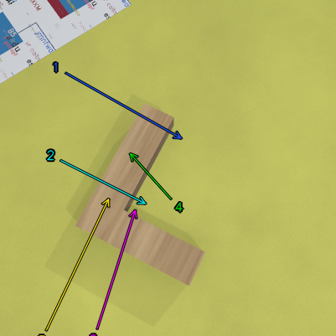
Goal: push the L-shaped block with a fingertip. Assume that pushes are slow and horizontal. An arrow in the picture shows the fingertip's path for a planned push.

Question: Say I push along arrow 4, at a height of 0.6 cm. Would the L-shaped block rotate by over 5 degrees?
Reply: Yes
